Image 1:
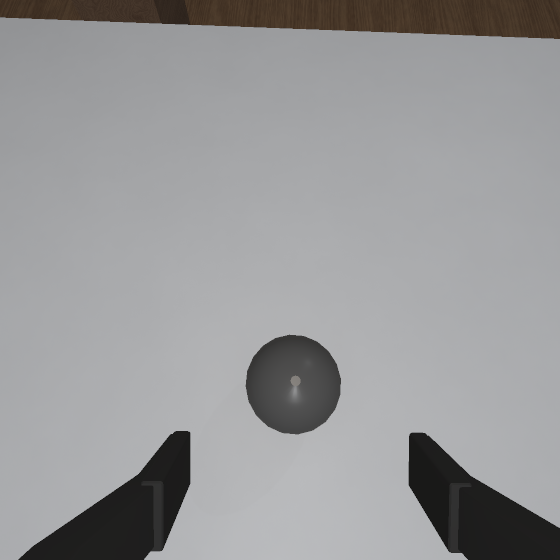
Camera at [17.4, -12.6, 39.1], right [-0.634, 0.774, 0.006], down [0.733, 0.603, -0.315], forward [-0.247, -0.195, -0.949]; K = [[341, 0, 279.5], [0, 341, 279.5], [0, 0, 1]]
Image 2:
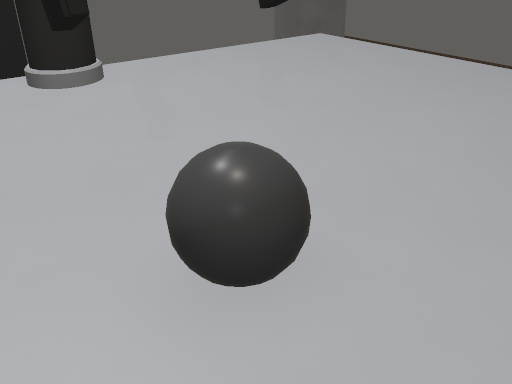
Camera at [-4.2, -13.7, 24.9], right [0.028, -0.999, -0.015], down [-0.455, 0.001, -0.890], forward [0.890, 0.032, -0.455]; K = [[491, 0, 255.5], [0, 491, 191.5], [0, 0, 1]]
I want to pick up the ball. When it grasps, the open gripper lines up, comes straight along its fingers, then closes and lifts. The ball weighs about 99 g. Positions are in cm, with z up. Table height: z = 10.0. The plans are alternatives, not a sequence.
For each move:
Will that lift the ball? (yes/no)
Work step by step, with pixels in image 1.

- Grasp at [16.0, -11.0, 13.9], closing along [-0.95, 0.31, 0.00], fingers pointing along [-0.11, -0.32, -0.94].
Open fingertips: [248, 431] and [362, 353]
Their height above the table: 3.9 cm
Way in: clear.
The fingers overlap it by 2.6 cm from their tips.
Width at the pads: 6.5 cm
Once gripped, the pads press on it about 10° from head-on.
Weight: about 99 g
Center of mass: [293, 382]
The pads can hold that.
Answer: yes

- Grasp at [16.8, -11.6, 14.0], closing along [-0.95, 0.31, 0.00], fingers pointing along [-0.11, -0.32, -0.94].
Open fingertips: [233, 435] and [350, 356]
Their height above the table: 4.0 cm
Way in: clear.
The fingers overlap it by 2.6 cm from their tips.
Width at the pads: 6.5 cm
Once gripped, the pads press on it about 10° from head-on.
Weight: about 99 g
Center of mass: [293, 382]
The pads can hold that.
Answer: yes

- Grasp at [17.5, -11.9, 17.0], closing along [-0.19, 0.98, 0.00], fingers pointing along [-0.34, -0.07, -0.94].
Open fingertips: [217, 363] and [358, 443]
Their height above the table: 7.0 cm
Way in: clear.
Between the pads: nothing. They close 0.5 cm short of it.
Answer: no

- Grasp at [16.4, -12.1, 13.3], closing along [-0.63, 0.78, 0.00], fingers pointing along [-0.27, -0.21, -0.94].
Open fingertips: [224, 385] and [358, 386]
Their height above the table: 3.3 cm
Way in: clear.
The fingers overlap it by 3.5 cm from their tips.
Width at the pads: 6.7 cm
Once gripped, the pads press on it head-on.
Weight: about 99 g
Center of mass: [293, 382]
The pads can hold that.
Answer: yes

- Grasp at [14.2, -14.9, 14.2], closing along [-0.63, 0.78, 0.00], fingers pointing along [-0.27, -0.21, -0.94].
Open fingertips: [214, 336] and [347, 337]
Their height above the table: 4.2 cm
Way in: clear.
The fingers overlap it by 2.9 cm from their tips.
They meet a corner or a slope.
That's too steep for friction to hold.
Answer: no

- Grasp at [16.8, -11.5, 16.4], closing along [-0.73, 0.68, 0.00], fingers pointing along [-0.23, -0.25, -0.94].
Open fingertips: [219, 408] and [371, 385]
Their height above the table: 6.4 cm
Way in: clear.
The fingers overlap it by 0.3 cm from their tips.
They meet a corner or a slope.
That's too steep for friction to hold.
Answer: no

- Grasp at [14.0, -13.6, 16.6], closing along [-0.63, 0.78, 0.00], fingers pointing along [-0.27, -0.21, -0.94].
Open fingertips: [224, 339] and [372, 340]
Their height above the table: 6.6 cm
Way in: clear.
The fingers overlap it by 0.2 cm from their tips.
They meet a corner or a slope.
That's too steep for friction to hold.
Answer: no
